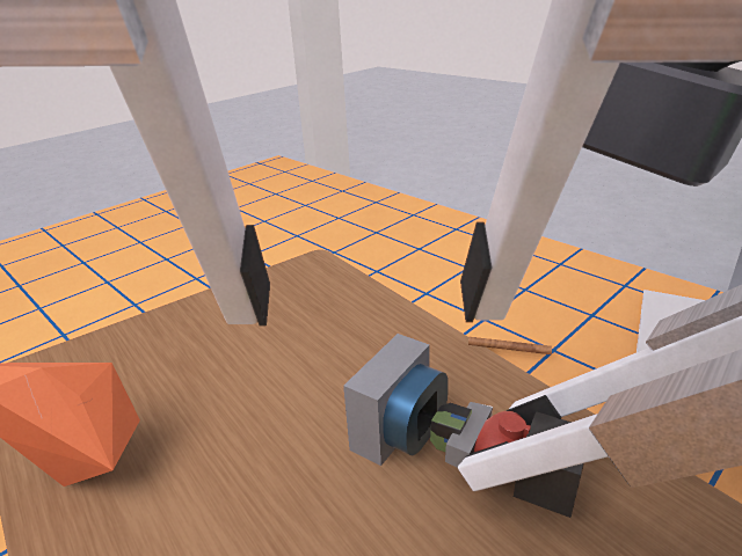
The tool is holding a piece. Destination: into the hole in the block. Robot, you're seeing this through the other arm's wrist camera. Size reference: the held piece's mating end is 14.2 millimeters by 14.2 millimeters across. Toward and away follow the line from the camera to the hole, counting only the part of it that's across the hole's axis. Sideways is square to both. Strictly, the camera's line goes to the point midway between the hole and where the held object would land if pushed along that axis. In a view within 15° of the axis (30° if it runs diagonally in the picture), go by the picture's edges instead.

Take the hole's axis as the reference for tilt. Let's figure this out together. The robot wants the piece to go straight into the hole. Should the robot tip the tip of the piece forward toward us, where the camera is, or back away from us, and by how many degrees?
Back away from us, 5 degrees.
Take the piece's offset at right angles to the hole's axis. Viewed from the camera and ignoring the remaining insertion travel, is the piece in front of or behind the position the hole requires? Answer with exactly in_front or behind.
in_front
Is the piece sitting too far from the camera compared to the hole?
No
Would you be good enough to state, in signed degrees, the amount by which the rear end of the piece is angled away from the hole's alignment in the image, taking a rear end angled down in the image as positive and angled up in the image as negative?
-4°
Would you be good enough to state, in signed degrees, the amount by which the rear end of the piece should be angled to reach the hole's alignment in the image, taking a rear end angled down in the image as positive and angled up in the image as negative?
+4°
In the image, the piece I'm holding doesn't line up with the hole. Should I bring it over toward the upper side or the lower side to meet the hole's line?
upper
